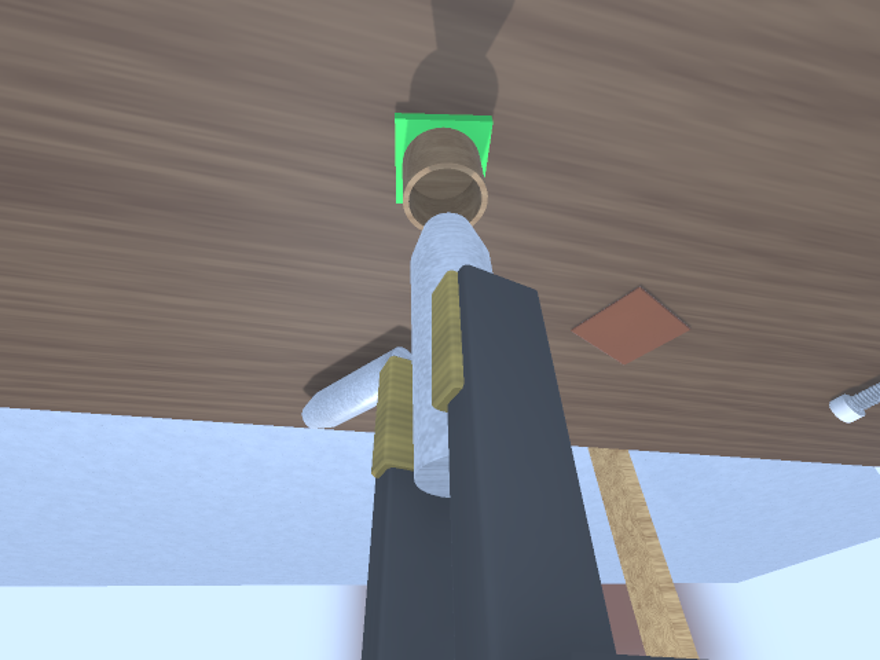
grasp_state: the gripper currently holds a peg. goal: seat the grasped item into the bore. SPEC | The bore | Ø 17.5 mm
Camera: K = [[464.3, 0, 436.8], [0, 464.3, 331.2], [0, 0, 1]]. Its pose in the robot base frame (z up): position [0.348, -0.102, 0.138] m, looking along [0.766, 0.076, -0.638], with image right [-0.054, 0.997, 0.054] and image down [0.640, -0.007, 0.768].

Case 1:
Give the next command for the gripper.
It's lined up and straight, so slide it straight in.

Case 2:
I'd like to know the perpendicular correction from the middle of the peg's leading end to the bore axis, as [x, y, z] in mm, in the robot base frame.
[-0.1, 0.4, 0.0]

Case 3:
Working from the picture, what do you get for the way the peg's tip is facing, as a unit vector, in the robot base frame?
[0.00, 0.01, -1.00]

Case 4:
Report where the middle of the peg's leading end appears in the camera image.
[447, 233]

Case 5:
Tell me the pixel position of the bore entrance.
[445, 201]

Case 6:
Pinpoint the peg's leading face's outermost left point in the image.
[422, 236]

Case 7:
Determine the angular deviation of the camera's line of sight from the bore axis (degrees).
34.9 degrees

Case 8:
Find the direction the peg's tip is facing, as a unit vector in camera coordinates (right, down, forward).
[-0.05, -0.77, 0.64]

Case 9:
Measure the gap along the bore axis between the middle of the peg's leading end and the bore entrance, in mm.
11.9 mm

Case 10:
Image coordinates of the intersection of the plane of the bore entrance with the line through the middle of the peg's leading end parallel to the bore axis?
[443, 202]

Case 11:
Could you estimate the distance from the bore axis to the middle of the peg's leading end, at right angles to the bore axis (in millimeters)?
0.4 mm
